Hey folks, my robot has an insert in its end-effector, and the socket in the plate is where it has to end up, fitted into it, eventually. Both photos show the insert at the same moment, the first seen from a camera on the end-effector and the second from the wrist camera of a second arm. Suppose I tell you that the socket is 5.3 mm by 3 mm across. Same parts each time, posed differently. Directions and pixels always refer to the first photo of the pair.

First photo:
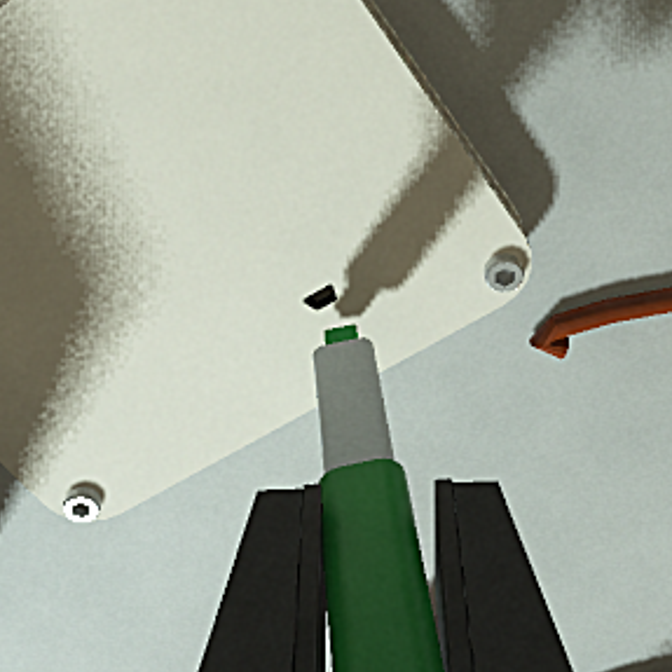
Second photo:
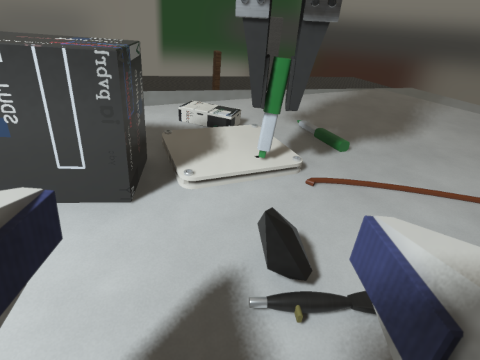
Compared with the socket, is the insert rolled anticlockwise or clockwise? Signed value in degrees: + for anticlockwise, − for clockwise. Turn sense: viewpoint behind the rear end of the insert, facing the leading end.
-24

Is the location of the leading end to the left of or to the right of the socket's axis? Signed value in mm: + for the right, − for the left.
2.8

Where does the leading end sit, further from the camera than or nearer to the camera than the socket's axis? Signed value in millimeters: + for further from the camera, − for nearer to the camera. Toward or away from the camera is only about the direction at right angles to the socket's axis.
4.6

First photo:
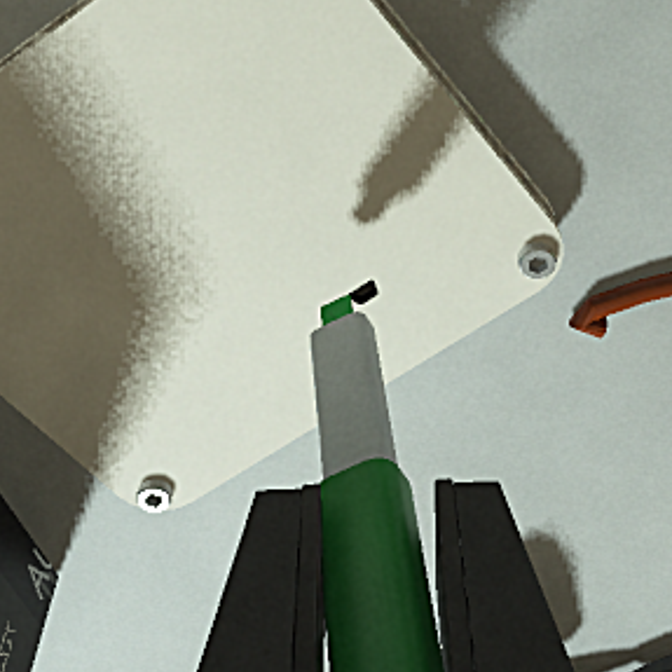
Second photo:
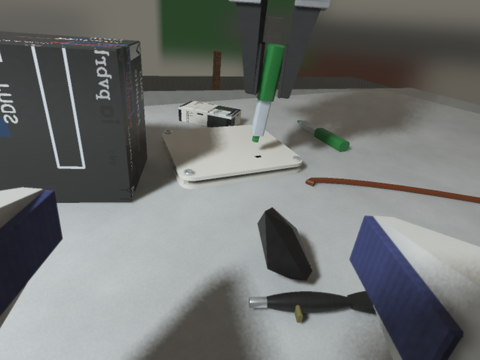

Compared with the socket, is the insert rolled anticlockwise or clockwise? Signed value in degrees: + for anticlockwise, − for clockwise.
-11

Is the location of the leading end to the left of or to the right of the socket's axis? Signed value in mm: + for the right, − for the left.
-3.9

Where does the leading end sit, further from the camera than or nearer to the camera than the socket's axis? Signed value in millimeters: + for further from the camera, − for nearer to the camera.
-4.9

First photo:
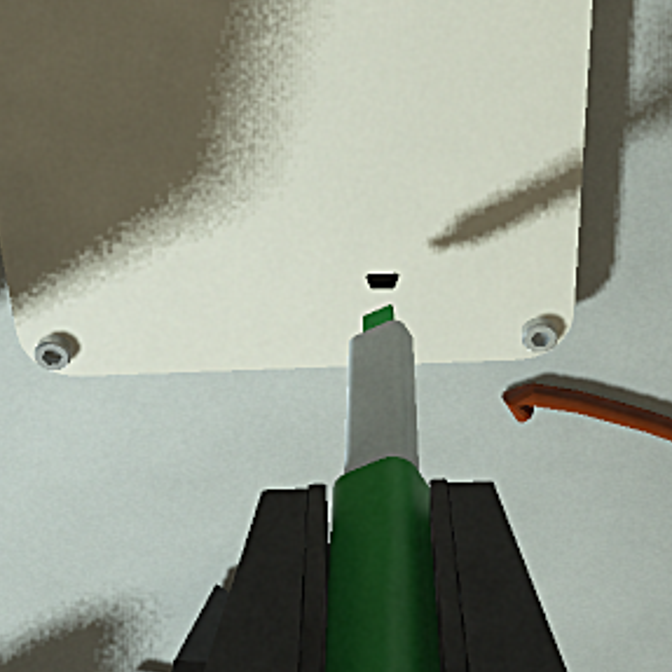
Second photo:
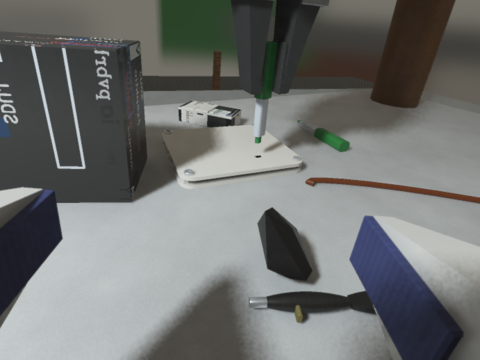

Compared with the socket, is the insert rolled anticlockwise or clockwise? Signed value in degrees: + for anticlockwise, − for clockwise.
27

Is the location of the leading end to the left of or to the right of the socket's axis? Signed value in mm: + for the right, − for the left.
-0.5

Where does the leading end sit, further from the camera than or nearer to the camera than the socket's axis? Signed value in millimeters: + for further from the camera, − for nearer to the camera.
-1.6
